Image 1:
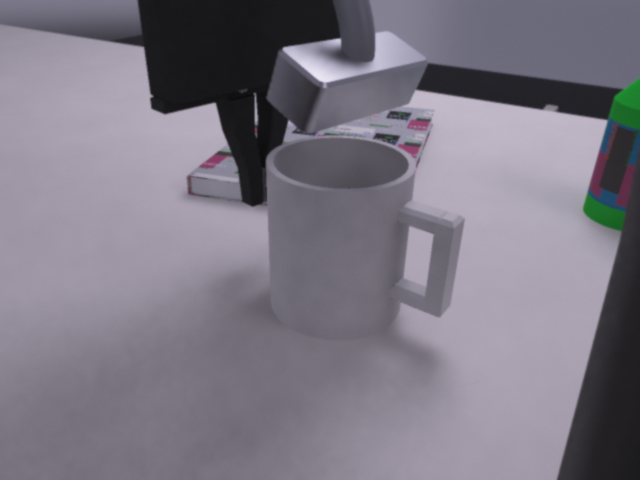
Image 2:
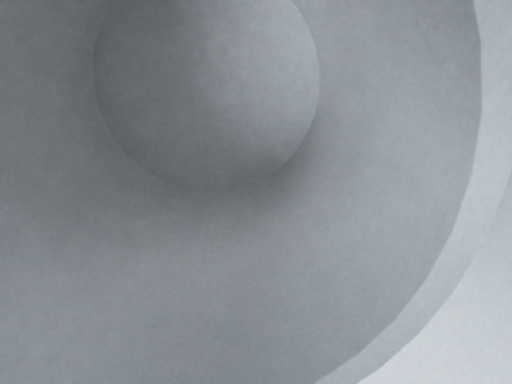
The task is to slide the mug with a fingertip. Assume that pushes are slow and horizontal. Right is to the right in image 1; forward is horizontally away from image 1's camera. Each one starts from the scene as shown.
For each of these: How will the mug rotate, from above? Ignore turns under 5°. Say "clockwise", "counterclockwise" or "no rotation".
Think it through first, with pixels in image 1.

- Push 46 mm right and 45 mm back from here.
Center of mass: (347, 247)
Path: (259, 199) to (338, 237)
Looking along the push, its line passes 1 mm right of the center of mass.
That leaves almost no lever to turn it.
Answer: no rotation

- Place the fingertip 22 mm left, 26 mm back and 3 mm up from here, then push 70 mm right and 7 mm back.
Center of mass: (347, 247)
Path: (214, 214) to (341, 222)
Looking along the push, its line passes 14 mm left of the center of mass.
Pushing on the left turns it clockwise.
Answer: clockwise

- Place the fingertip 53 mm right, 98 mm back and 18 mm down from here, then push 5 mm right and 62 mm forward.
Center of mass: (347, 247)
Path: (354, 330) to (356, 259)
Looking along the push, its line passes 6 mm right of the center of mass.
Pushing on the right turns it counterclockwise.
Answer: counterclockwise
